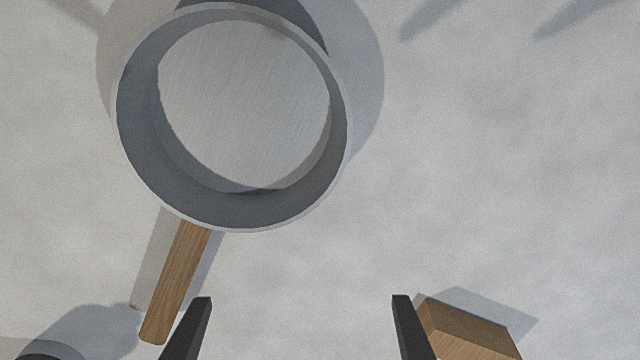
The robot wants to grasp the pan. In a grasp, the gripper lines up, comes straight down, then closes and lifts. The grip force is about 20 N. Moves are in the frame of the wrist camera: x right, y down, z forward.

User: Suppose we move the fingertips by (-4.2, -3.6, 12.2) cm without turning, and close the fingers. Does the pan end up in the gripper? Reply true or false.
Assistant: false
